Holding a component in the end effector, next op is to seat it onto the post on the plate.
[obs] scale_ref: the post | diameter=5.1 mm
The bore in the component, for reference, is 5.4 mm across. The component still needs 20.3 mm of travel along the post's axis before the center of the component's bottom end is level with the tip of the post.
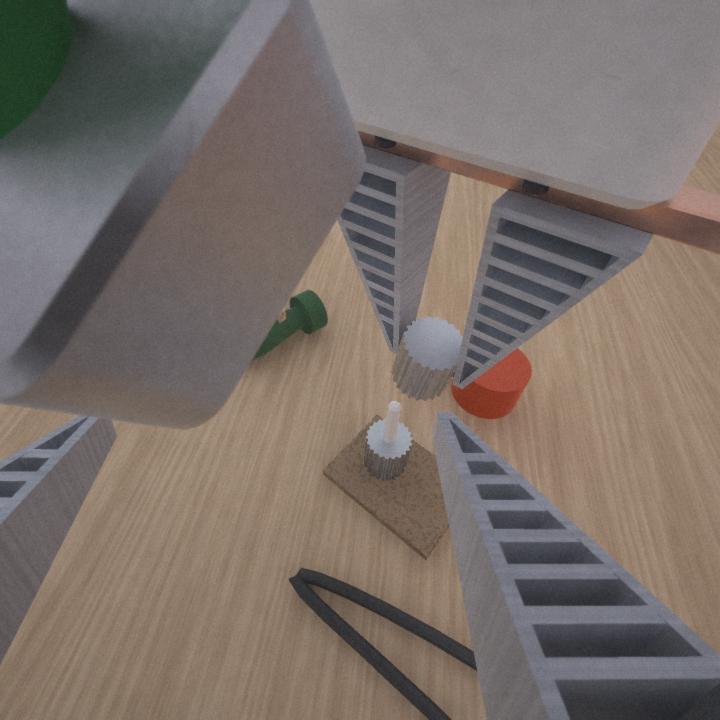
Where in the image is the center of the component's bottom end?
x=419, y=375
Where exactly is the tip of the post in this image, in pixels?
x=395, y=404
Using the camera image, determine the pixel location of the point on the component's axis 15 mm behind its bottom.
x=430, y=352
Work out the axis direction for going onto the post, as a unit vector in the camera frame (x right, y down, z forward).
[-0.03, 0.66, 0.75]
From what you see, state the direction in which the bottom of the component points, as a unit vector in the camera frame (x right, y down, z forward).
[-0.09, 0.53, 0.84]
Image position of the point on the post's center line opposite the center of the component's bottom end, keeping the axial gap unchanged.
x=401, y=371
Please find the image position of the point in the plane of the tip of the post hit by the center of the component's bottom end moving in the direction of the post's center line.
x=411, y=408
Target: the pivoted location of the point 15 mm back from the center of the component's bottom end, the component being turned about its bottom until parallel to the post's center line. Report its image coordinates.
x=426, y=346
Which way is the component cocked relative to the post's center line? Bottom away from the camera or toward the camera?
away
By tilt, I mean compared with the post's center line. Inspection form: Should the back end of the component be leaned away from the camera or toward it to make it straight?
The back end should be leaned 8.4° away from the camera.
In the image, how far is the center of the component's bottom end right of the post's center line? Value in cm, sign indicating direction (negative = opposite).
+0.64
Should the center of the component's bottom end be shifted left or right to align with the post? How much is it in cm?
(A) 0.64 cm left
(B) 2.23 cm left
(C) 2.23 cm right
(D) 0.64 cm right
A
